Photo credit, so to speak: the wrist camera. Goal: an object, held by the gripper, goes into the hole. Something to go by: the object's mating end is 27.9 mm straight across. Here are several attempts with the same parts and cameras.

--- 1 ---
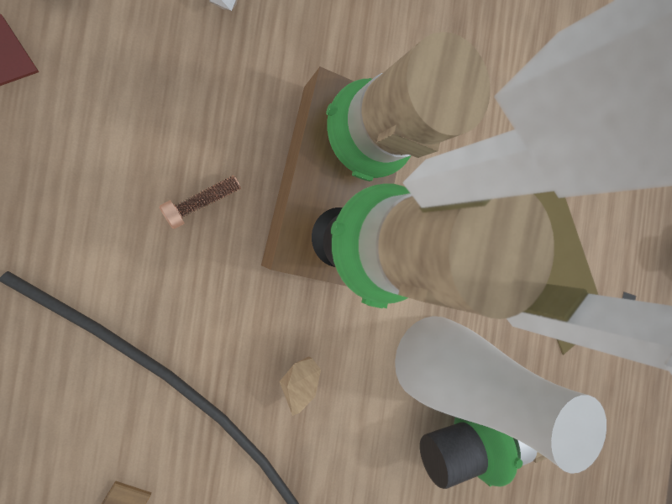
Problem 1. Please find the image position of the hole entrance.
(340, 237)
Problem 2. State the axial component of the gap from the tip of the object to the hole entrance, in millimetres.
8.3

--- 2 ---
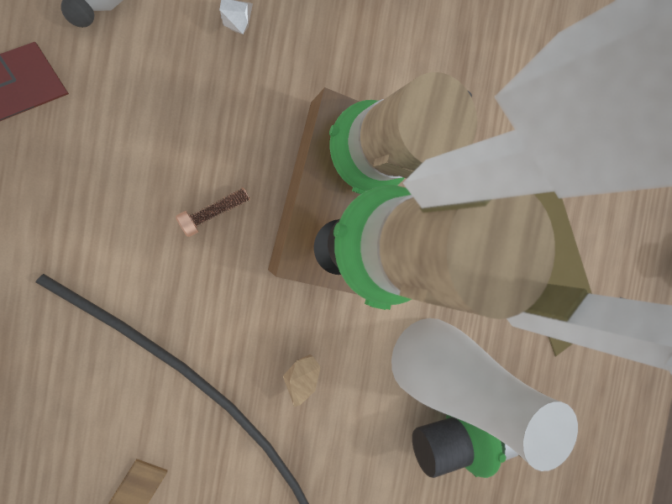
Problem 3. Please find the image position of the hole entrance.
(340, 247)
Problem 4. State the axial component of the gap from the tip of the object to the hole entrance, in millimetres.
21.6

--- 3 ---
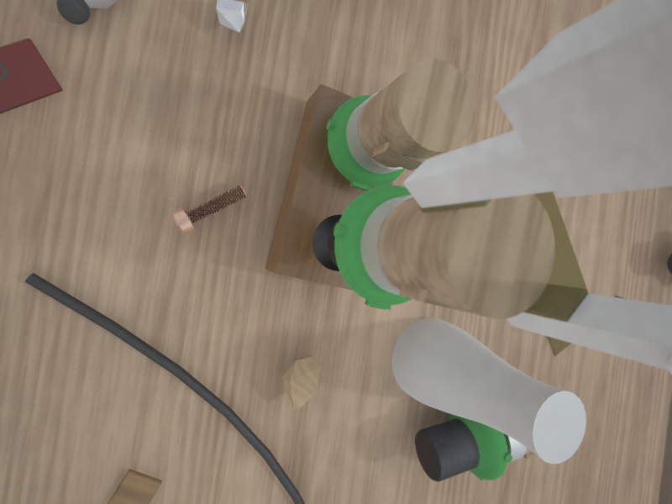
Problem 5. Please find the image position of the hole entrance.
(339, 243)
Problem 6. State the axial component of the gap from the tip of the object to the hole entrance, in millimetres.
20.0

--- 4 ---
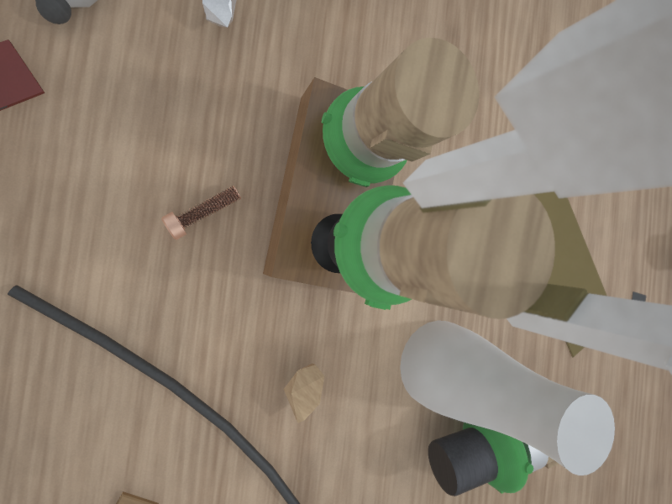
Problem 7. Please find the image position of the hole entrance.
(339, 243)
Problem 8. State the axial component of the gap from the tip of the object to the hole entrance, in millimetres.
9.9

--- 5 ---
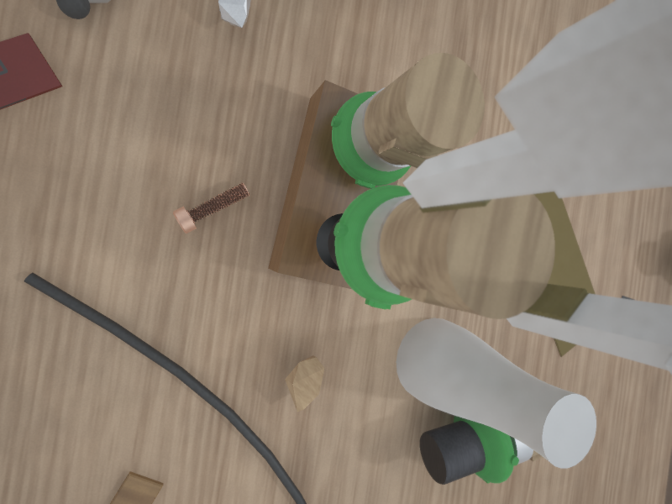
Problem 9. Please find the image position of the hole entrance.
(343, 242)
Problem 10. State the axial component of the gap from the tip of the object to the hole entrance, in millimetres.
16.1

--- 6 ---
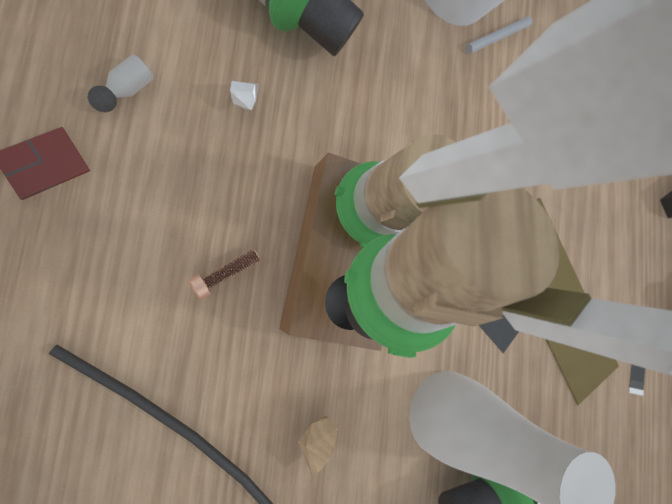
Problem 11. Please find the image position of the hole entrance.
(351, 301)
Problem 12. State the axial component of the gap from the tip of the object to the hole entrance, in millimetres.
27.0

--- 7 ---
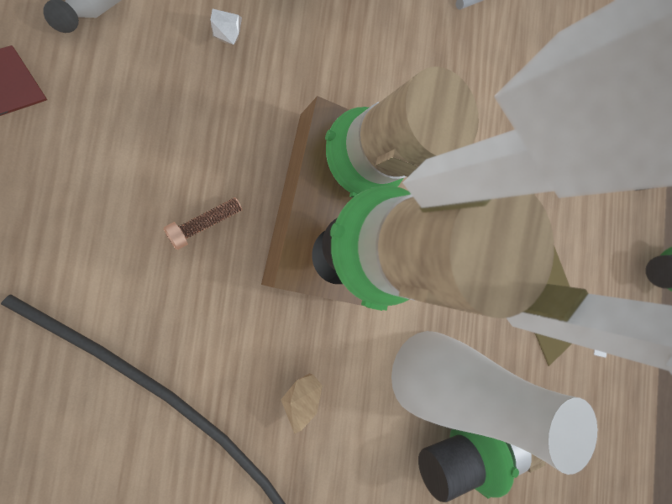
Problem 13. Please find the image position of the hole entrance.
(339, 255)
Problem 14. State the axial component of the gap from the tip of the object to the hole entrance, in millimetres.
15.9

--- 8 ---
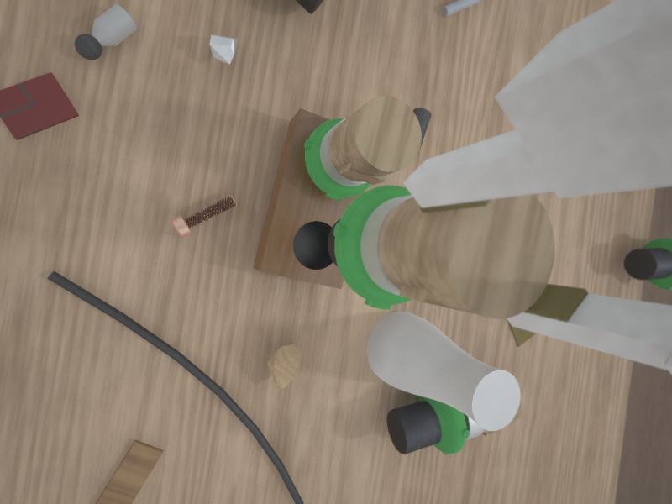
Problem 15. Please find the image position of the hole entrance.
(316, 245)
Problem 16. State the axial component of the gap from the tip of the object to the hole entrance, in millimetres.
53.3
